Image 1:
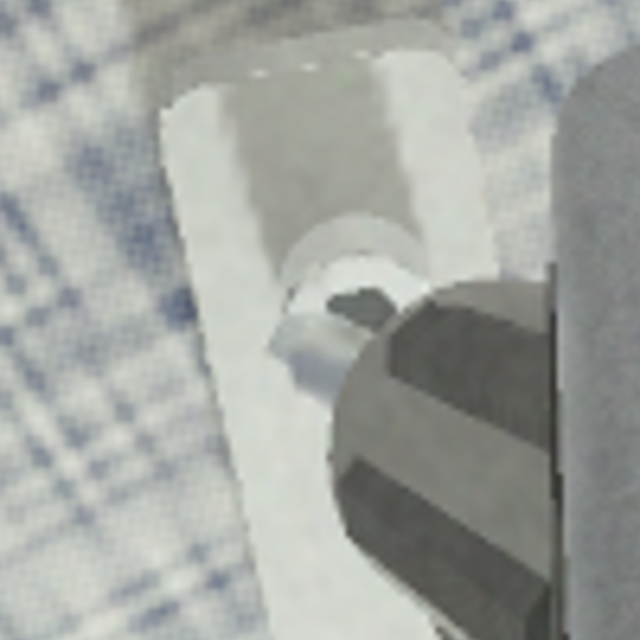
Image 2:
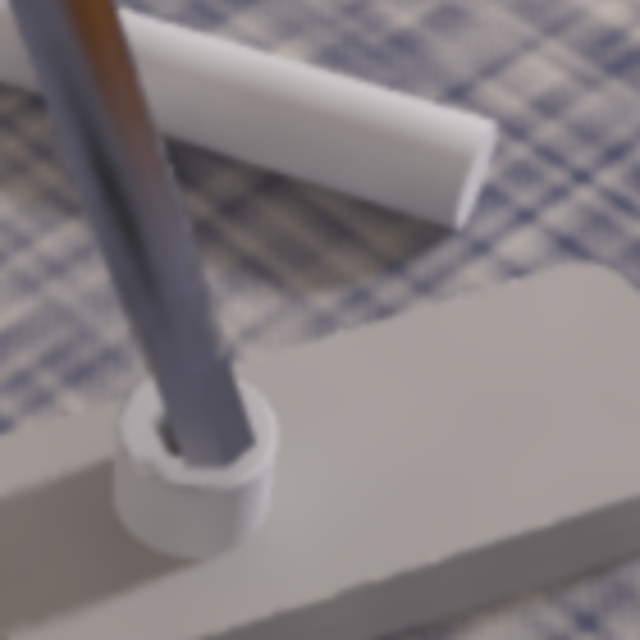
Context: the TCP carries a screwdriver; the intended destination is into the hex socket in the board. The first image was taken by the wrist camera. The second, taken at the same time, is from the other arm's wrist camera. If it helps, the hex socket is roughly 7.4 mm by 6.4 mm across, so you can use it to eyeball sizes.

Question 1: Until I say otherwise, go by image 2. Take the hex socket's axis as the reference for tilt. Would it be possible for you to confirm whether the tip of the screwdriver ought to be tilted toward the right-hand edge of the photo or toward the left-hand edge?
It ought to be tilted toward the left-hand edge.
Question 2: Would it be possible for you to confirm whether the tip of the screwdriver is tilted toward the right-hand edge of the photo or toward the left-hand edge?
It is tilted toward the right-hand edge.
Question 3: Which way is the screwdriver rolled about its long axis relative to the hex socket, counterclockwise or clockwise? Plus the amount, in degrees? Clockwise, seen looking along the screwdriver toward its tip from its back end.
Clockwise, 10.2°
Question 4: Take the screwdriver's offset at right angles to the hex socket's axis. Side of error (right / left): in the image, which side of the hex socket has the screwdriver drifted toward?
Right
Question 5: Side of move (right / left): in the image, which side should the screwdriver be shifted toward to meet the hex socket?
Left
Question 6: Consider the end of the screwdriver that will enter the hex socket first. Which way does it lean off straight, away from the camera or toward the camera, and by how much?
Toward the camera, 6.0°
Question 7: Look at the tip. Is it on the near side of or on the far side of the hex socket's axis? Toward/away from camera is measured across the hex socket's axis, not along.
Near side
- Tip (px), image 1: (305, 348)
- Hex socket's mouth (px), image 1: (361, 328)
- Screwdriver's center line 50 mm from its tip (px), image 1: (486, 442)
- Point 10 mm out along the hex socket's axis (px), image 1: (366, 378)
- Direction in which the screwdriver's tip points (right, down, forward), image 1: [-0.31, -0.02, 0.95]
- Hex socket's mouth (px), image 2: (196, 426)
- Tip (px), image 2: (217, 445)
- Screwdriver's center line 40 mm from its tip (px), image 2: (66, 15)
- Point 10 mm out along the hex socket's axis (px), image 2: (204, 342)
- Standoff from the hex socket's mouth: 2.9 mm
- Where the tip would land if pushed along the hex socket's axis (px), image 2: (215, 468)
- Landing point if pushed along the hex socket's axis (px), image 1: (305, 334)
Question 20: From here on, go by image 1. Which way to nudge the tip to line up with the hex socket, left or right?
Right
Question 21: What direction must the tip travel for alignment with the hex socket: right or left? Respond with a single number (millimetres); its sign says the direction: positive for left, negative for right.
-4.4
